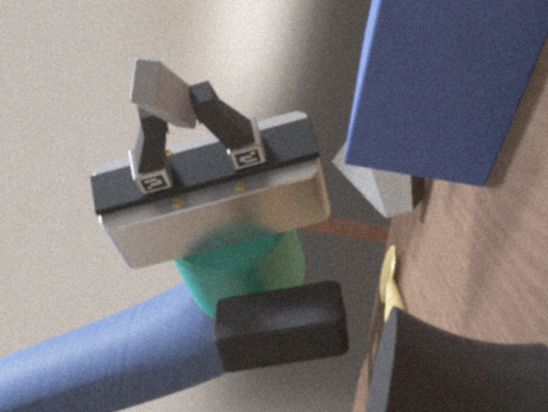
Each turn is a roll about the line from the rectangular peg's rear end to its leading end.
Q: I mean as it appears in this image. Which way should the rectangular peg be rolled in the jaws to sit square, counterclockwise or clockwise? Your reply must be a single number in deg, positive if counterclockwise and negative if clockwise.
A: 23
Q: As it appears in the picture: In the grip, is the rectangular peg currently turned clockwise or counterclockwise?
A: Clockwise
